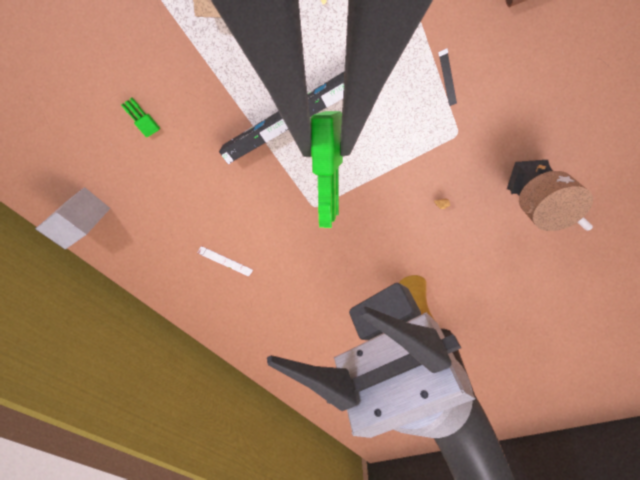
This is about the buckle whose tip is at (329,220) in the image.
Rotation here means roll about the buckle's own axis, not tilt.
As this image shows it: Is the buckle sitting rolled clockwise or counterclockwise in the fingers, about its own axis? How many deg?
clockwise, 13°
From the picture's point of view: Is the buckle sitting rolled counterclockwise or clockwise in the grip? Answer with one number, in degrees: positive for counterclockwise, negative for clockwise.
-13
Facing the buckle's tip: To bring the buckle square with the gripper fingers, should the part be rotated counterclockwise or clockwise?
clockwise
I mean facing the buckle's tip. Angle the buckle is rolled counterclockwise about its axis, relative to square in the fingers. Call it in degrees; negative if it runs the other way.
+13
